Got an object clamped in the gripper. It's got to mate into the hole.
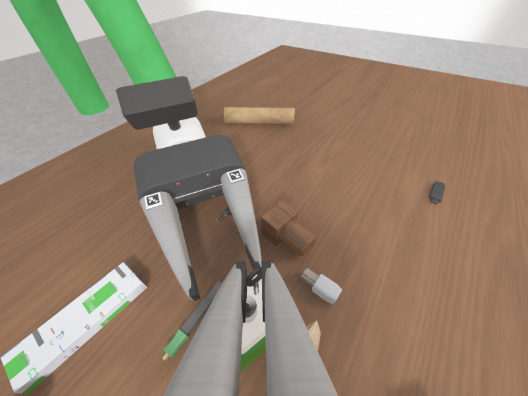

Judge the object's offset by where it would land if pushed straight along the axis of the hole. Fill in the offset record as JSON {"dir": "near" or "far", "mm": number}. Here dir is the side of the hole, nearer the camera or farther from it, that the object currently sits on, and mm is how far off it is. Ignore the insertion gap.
{"dir": "far", "mm": 5.6}
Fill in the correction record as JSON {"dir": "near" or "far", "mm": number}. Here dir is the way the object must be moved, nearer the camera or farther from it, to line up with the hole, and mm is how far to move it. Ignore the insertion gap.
{"dir": "near", "mm": 5.6}
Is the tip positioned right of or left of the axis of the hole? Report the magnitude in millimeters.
right, 8.9 mm
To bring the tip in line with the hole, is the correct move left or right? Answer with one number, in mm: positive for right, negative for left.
-8.9
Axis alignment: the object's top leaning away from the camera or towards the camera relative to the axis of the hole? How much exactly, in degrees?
away, 5.0°
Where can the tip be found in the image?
(256, 292)
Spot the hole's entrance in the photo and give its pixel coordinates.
(245, 306)
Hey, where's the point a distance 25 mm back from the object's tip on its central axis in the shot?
(255, 274)
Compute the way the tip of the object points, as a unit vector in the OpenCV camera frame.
[0.01, 0.74, 0.68]
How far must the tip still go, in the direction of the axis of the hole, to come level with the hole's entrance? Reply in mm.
5.8 mm
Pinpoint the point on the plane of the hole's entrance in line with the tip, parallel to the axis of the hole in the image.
(256, 295)
